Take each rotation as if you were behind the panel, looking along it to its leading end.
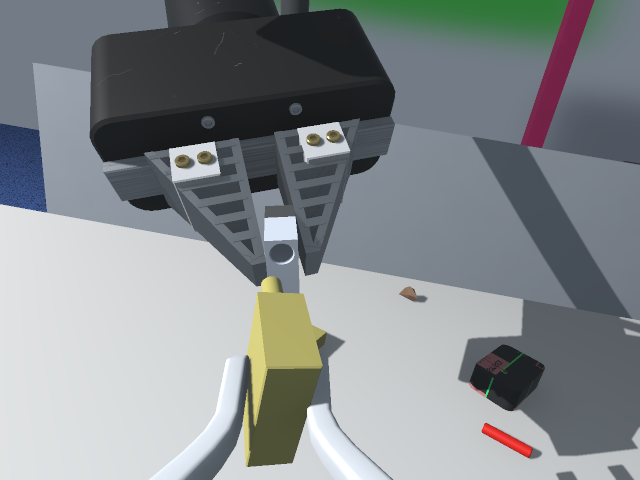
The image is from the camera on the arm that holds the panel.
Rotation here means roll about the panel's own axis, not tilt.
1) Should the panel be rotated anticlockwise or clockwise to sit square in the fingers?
Anticlockwise
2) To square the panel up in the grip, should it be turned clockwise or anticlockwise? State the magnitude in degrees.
Anticlockwise, 12°
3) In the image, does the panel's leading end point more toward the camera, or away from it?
Away
